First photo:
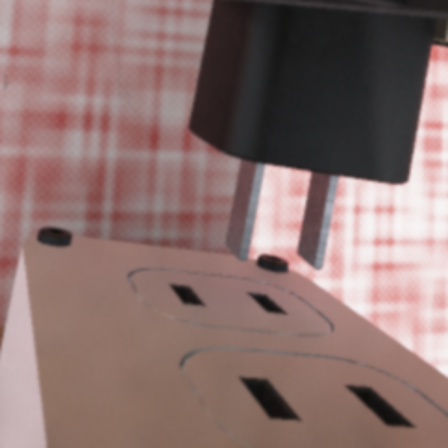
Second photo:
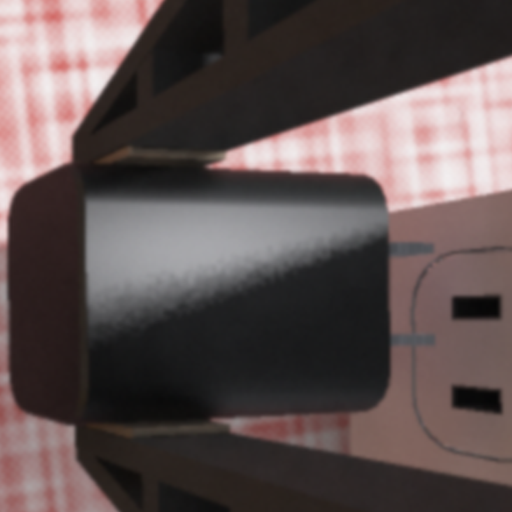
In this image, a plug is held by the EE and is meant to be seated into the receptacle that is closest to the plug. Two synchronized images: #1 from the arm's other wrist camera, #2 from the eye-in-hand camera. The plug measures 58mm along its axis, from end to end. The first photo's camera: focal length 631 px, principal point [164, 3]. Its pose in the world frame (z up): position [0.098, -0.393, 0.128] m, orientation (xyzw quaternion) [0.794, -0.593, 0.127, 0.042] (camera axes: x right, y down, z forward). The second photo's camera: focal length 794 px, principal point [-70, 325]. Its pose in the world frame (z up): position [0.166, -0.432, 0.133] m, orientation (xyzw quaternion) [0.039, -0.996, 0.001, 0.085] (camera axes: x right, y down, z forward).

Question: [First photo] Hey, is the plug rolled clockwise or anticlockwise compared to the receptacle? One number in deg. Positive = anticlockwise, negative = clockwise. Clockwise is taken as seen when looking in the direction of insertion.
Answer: 1
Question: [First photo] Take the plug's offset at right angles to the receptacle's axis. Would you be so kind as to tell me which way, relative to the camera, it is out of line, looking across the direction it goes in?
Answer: Away from the camera
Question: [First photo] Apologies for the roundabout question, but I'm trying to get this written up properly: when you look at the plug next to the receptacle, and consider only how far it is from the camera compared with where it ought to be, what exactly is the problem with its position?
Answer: It's too far from the camera
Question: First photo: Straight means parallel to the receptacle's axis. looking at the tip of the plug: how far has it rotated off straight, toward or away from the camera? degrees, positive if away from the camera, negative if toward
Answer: +4°
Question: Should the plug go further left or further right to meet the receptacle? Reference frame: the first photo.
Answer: left
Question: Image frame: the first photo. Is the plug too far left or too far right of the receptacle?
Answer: right
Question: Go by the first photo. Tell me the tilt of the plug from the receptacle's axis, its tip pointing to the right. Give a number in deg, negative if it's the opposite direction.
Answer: -2
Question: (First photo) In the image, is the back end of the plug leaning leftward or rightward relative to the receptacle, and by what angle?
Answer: Rightward, 2°
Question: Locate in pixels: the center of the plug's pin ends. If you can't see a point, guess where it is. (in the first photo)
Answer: [272, 258]
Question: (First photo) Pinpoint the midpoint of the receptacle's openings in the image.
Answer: [227, 298]
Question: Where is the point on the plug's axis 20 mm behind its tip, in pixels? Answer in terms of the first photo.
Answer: [296, 133]
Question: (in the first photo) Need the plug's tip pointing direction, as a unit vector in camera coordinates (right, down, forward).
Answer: [-0.20, 0.98, -0.06]
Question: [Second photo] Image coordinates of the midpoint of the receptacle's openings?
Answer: [475, 353]
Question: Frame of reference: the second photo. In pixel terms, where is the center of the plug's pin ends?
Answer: [418, 294]
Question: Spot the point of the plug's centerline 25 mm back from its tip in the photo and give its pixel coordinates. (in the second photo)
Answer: [265, 295]
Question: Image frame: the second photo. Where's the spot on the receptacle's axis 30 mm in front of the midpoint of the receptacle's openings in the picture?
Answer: [278, 357]
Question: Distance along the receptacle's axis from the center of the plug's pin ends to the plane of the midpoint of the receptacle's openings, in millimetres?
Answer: 5.5 mm
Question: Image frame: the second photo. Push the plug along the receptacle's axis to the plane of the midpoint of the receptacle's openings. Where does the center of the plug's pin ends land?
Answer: [451, 294]
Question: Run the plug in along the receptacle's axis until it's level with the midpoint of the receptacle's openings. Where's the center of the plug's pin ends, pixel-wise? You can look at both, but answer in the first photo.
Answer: [267, 294]
